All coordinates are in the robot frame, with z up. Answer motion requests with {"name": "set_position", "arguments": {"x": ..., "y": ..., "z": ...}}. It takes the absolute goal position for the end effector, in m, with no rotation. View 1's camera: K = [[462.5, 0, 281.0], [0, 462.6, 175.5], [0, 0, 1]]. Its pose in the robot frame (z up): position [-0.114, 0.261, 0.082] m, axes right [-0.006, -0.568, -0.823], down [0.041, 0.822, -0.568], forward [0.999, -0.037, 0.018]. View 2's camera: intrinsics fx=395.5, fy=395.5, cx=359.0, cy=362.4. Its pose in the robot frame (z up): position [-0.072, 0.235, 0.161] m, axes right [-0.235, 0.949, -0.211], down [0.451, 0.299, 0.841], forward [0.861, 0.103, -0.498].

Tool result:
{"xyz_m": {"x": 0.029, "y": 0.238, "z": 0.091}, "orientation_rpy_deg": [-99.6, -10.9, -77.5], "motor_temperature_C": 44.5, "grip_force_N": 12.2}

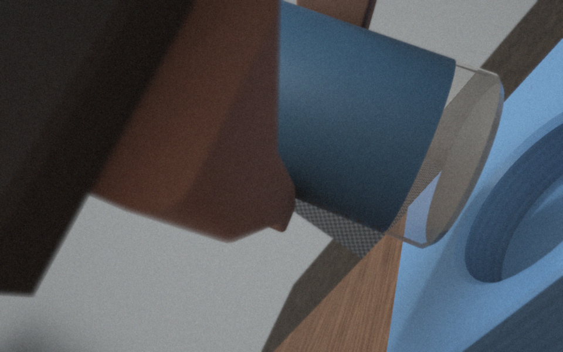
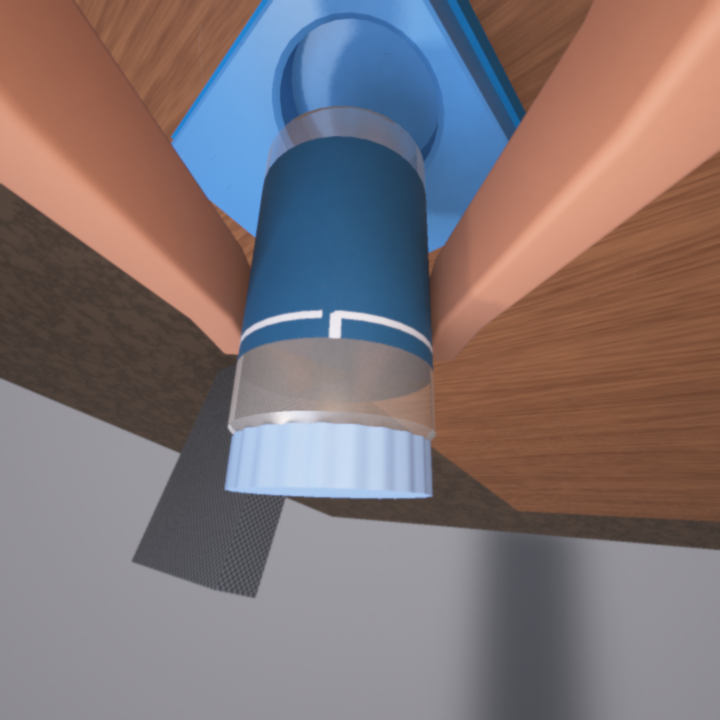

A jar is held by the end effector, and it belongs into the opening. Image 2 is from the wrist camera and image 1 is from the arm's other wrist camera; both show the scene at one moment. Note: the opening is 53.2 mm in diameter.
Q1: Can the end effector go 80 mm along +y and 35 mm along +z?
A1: {"name": "set_position", "arguments": {"x": 0.029, "y": 0.318, "z": 0.126}}

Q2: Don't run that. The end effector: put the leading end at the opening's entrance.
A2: {"name": "set_position", "arguments": {"x": 0.020, "y": 0.236, "z": 0.075}}
